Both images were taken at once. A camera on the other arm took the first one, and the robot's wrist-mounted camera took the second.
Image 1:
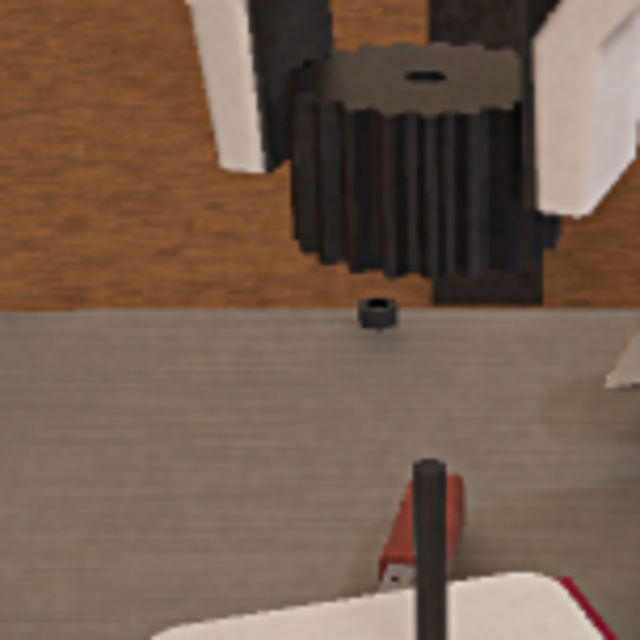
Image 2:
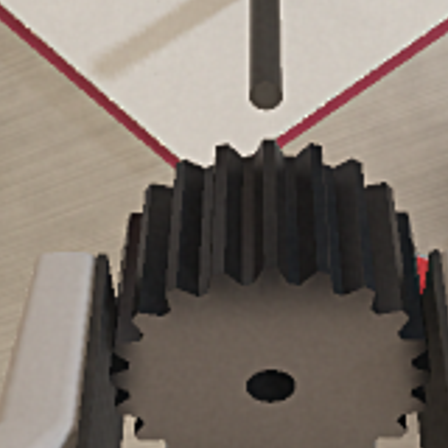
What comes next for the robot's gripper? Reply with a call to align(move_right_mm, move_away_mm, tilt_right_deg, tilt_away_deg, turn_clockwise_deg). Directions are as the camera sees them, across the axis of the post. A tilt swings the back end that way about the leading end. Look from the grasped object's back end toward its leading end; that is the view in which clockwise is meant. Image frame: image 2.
align(-0.2, 0.2, 0, 0, 0)
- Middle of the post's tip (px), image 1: [429, 466]
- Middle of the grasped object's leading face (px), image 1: [427, 233]
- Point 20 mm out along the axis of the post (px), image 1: [427, 339]
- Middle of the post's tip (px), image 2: [265, 96]
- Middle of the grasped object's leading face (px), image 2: [269, 257]
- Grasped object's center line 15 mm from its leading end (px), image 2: [270, 342]
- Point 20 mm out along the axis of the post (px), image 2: [266, 180]
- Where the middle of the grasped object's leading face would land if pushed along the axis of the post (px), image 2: [267, 95]
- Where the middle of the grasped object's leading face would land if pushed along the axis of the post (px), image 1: [430, 466]

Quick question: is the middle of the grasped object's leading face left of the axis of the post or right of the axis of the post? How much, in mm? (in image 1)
0 mm

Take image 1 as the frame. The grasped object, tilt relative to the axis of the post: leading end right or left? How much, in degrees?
0°
